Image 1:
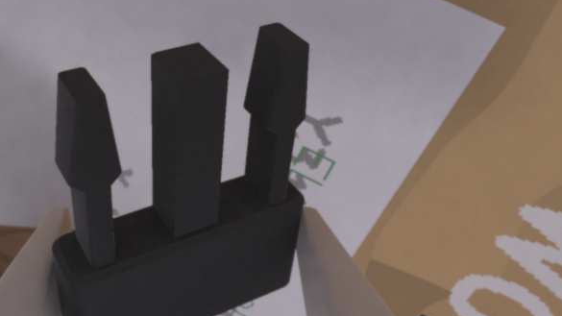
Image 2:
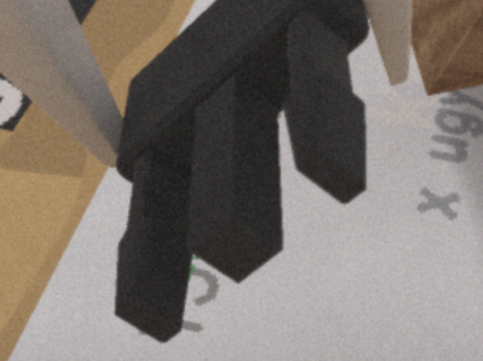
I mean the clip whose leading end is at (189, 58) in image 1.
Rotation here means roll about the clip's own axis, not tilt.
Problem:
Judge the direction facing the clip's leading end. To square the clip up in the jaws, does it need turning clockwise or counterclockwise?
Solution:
Clockwise
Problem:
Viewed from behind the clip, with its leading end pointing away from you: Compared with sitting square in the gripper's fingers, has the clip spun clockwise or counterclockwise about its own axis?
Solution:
Clockwise
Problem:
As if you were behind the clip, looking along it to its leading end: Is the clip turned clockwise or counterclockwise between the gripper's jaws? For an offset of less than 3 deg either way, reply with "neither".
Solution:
Clockwise
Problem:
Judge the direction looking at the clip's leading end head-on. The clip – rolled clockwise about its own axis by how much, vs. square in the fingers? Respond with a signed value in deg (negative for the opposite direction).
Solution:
-27
